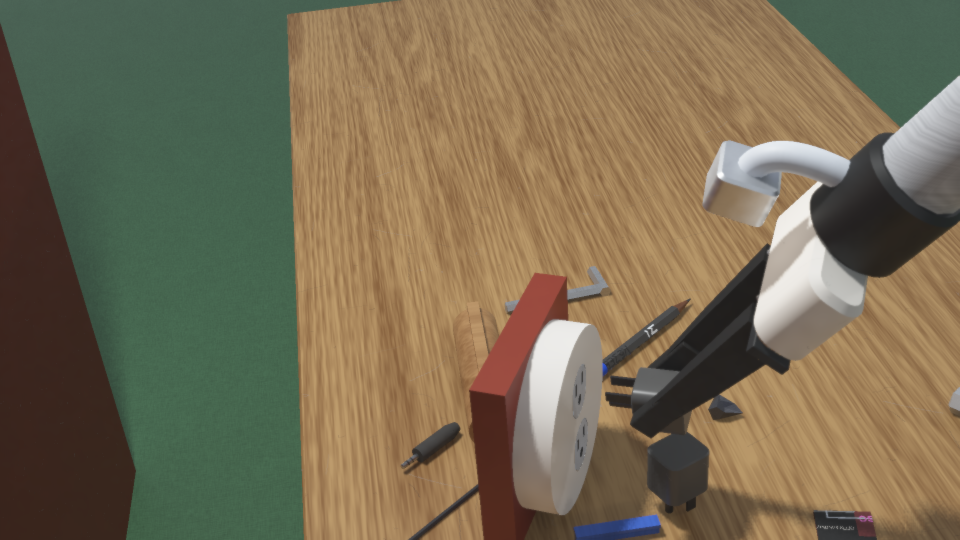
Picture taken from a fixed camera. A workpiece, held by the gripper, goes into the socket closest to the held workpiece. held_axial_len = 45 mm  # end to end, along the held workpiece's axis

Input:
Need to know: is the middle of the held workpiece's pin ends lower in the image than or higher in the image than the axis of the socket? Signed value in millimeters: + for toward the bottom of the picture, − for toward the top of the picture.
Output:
-0.9
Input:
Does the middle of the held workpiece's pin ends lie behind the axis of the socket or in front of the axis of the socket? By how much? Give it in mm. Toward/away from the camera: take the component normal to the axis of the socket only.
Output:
Can't tell exactly from this view: probably between 12.0 mm in front and 1.0 mm in front. I'd look again from closer, or from another side.
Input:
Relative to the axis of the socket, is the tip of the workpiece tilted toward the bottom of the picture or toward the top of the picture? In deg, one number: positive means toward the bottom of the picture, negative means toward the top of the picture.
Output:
+2
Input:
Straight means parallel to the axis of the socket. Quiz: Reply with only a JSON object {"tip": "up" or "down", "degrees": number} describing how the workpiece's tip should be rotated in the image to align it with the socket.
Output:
{"tip": "up", "degrees": 2}
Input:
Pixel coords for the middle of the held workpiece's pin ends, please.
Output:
(608, 394)
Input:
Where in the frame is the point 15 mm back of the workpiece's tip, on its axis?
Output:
(635, 397)
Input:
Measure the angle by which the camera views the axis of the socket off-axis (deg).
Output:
77
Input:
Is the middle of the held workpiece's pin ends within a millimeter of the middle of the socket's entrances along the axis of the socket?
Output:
no
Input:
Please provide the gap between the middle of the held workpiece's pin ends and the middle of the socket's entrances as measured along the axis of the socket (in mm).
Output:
18.1
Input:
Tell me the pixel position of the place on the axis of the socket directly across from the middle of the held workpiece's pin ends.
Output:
(610, 396)
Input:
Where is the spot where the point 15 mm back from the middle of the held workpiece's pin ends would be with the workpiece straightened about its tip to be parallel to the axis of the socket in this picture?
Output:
(635, 398)
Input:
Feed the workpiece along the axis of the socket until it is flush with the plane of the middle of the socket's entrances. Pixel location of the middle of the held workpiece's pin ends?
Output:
(577, 389)
